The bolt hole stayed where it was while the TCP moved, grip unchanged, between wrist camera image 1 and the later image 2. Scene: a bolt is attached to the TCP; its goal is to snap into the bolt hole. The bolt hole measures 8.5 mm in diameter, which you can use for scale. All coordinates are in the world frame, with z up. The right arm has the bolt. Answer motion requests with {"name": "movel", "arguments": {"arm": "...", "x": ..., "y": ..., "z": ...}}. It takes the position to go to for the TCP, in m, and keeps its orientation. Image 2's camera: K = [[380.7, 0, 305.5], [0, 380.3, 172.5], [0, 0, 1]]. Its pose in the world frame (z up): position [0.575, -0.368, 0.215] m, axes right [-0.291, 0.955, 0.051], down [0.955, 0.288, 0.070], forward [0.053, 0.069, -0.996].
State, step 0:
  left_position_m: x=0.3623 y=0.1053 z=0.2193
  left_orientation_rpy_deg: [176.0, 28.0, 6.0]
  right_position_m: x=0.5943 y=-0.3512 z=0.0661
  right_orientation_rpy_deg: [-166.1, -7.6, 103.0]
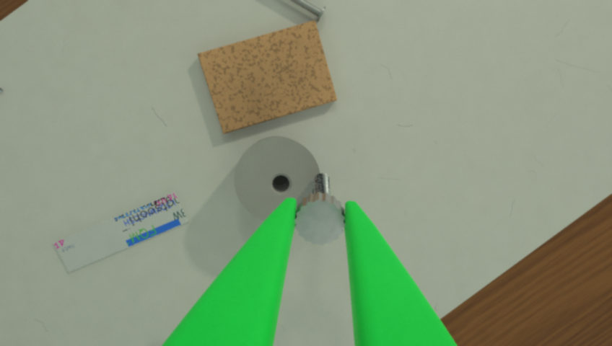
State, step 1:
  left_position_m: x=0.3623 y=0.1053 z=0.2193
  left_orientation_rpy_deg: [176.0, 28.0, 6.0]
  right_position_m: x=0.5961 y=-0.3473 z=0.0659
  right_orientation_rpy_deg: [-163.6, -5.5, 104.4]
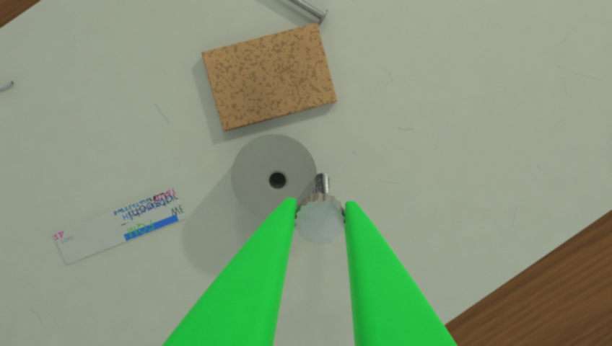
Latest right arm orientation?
[-163.6, -5.5, 104.4]
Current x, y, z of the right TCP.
x=0.5961 y=-0.3473 z=0.0659
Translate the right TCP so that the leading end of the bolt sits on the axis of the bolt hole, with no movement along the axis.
{"name": "movel", "arguments": {"arm": "right", "x": 0.6028, "y": -0.3679, "z": 0.0659}}
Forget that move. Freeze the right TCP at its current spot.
{"name": "movel", "arguments": {"arm": "right", "x": 0.5961, "y": -0.3473, "z": 0.0659}}
